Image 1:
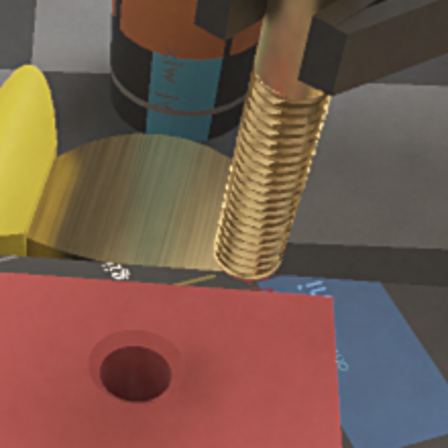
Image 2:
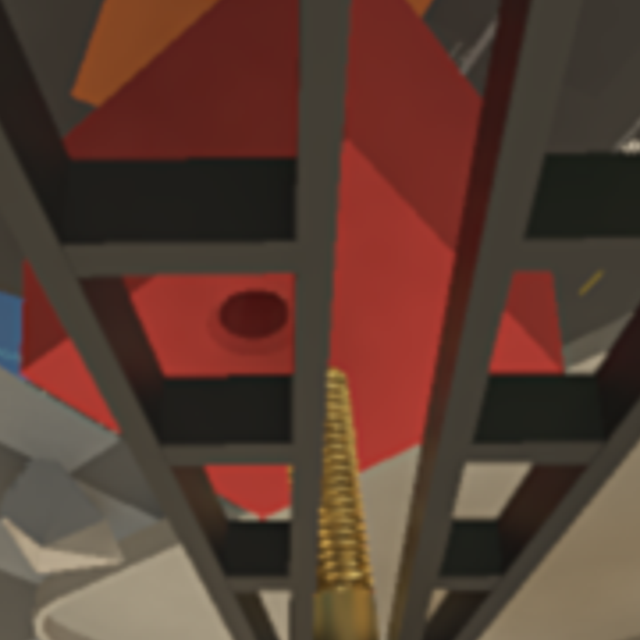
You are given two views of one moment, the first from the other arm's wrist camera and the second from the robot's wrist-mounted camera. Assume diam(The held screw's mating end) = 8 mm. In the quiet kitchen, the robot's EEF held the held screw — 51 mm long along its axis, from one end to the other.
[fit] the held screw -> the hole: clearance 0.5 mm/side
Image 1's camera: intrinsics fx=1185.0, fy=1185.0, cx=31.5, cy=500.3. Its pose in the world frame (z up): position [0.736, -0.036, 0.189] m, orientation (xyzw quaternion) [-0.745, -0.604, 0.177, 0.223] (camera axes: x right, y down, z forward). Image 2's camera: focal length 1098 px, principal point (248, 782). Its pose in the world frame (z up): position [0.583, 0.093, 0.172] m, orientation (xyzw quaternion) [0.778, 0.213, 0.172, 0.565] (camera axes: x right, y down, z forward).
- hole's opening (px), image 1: (136, 366)
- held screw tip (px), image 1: (247, 254)
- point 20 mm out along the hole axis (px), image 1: (151, 249)
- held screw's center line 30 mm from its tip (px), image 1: (302, 40)
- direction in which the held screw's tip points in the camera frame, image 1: [-0.01, 0.47, 0.88]
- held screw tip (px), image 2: (312, 385)
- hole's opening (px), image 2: (254, 324)
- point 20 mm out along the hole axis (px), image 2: (259, 460)
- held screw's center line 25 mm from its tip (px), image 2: (337, 588)
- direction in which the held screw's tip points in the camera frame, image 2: [-0.09, -0.97, 0.24]
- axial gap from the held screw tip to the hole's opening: 16.9 mm
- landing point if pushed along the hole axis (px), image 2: (306, 264)
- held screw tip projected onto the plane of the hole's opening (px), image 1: (225, 351)

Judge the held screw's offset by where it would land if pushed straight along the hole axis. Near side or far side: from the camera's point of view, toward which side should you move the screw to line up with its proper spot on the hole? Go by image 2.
Far side

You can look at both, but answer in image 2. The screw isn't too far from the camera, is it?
No, it isn't.

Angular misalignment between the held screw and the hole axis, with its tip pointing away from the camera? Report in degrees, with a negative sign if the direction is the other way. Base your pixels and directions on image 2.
-4

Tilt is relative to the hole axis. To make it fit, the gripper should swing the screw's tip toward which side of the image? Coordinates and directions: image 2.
Right

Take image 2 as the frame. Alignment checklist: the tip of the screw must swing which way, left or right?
right
